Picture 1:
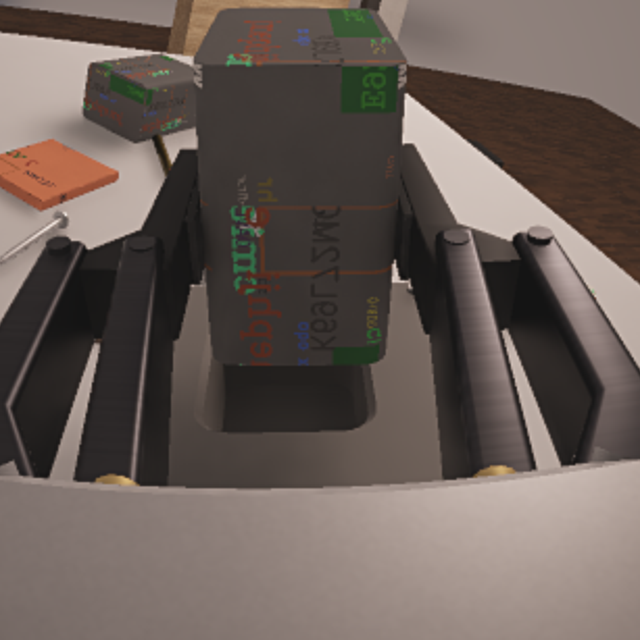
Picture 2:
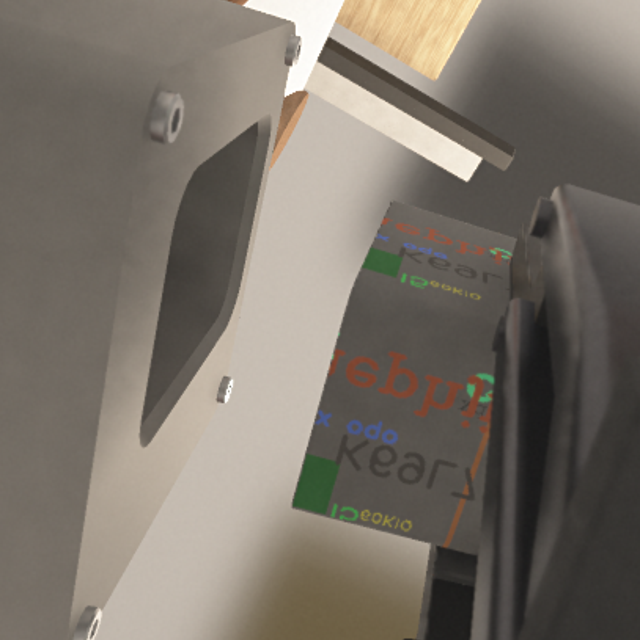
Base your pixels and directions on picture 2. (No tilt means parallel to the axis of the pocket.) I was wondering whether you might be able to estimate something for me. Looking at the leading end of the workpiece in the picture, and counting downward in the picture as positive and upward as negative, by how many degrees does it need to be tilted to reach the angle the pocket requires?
+2°

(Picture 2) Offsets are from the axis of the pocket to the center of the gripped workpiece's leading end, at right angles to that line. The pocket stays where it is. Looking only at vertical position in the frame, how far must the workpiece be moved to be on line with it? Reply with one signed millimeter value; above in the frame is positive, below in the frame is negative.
+6.7 mm

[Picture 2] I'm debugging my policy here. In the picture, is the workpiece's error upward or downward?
Downward

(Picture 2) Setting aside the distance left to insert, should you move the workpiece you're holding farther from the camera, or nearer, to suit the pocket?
Farther

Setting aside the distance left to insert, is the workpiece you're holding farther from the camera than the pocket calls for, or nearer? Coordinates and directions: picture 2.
Nearer
